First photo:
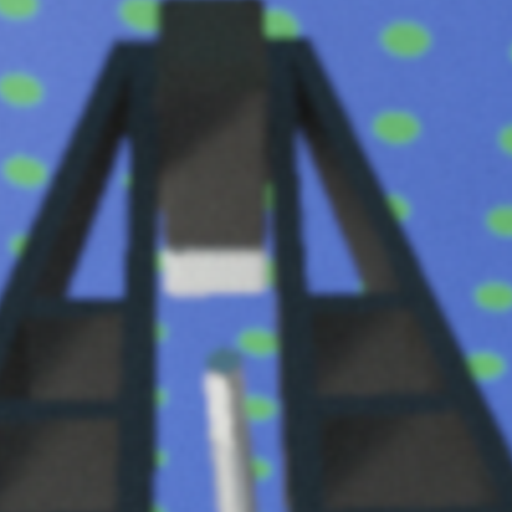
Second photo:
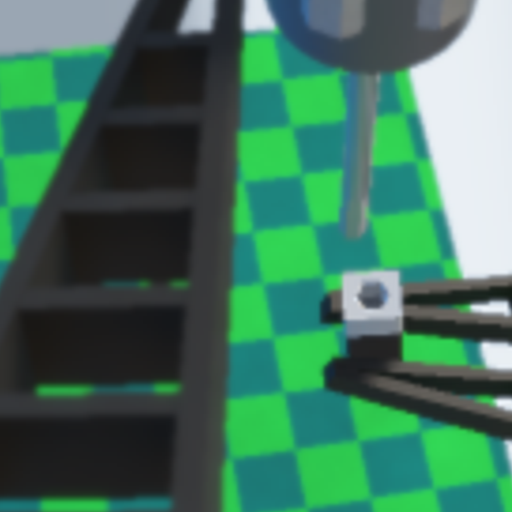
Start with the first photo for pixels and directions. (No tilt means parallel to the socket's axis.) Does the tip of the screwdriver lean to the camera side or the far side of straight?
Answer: It leans to the far side, by 4°.

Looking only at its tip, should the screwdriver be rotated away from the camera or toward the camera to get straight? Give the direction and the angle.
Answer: Toward the camera, 4°

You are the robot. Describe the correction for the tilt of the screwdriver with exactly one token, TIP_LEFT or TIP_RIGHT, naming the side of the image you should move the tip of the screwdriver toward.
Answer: TIP_RIGHT

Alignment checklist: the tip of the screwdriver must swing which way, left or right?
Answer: right

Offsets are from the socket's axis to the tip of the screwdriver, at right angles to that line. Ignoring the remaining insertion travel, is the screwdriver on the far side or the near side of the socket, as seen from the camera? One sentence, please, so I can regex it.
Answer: It is on the far side.

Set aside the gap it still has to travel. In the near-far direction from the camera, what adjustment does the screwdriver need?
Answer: Move it nearer the camera.

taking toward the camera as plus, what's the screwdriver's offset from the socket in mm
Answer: -2 mm
